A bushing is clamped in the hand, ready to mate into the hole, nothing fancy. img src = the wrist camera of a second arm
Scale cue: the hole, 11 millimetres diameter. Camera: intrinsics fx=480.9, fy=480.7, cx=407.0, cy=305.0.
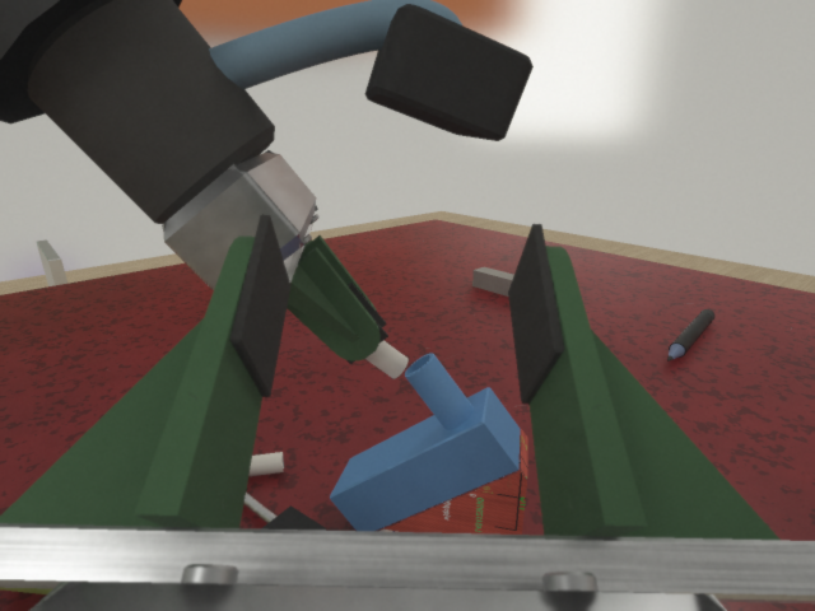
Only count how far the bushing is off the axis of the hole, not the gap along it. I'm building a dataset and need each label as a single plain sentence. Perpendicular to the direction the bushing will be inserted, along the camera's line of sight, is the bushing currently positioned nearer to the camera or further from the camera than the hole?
It is positioned further from the camera.

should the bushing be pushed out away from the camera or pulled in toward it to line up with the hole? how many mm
pulled in toward the camera, 7.3 mm

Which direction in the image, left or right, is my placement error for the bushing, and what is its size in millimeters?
Left, 6.9 mm

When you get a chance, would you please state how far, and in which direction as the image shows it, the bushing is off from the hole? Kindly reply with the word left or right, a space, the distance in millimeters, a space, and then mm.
left 6.9 mm

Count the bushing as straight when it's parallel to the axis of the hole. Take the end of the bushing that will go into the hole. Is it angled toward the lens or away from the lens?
Away from the lens

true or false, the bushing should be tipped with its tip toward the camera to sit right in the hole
true

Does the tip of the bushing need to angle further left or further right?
Further left

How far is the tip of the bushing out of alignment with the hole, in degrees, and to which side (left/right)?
16 degrees, right

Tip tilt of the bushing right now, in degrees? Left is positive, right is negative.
-16°
